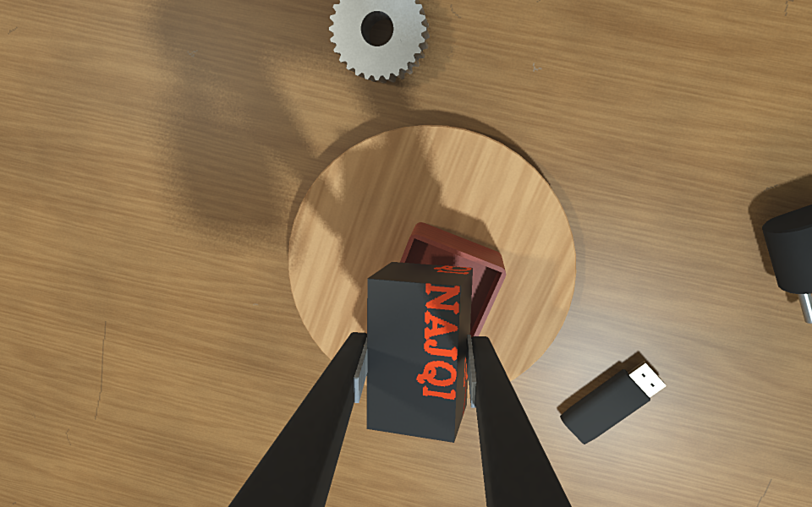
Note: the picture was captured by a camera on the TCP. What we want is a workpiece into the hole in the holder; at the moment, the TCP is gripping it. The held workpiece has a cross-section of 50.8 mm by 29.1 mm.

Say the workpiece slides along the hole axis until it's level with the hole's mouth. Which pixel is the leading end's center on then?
(432, 317)
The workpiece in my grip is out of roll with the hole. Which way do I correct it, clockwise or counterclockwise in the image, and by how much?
Clockwise, by 20°.
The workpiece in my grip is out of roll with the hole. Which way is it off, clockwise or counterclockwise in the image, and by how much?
Counterclockwise, by 20°.
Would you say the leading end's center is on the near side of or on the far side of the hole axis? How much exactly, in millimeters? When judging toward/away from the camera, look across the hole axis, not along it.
1.6 mm to the near side
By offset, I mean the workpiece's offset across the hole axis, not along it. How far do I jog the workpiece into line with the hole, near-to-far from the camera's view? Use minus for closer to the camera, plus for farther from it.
+1.6 mm
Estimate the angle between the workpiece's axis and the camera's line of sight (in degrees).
23
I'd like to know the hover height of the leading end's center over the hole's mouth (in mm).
15.8
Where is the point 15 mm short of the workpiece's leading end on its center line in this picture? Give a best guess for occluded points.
(420, 347)
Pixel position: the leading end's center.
(429, 333)
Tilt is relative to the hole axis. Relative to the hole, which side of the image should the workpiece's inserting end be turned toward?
Left
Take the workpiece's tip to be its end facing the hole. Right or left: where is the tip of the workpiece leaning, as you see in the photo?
right
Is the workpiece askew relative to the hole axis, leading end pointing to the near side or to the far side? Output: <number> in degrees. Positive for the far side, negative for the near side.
3
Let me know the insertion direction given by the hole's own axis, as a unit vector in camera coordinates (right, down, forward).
[0.11, -0.25, 0.96]
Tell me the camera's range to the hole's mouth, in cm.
20.8 cm
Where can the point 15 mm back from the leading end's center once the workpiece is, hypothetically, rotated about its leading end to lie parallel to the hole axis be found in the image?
(426, 351)
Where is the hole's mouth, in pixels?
(430, 320)
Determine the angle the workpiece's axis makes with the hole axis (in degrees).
9
